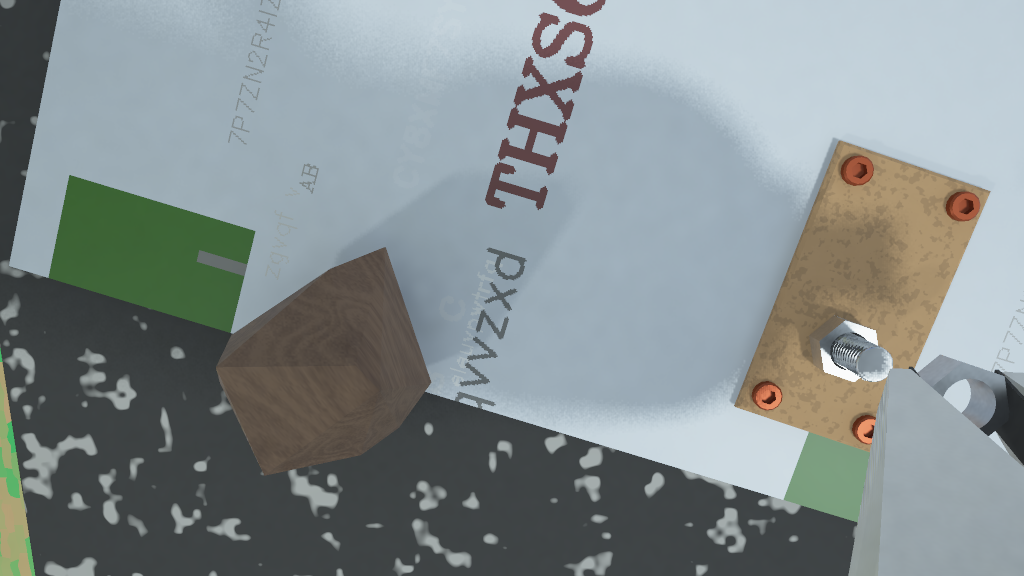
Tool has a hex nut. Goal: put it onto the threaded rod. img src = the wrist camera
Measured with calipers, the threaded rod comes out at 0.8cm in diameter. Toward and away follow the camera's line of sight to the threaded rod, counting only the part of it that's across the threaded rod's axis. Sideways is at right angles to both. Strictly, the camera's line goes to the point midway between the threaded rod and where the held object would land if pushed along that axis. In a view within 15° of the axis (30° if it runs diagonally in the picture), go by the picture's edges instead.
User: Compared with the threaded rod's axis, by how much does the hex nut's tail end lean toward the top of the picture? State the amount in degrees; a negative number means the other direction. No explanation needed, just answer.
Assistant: 2.1
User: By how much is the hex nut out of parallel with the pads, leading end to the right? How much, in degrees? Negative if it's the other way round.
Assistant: -1.8
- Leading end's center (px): [945, 394]
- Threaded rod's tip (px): [875, 364]
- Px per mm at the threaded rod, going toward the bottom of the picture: 4.8
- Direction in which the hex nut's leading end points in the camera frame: [0.02, -0.11, 0.99]
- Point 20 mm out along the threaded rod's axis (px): [924, 391]
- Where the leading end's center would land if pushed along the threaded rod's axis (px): [875, 359]
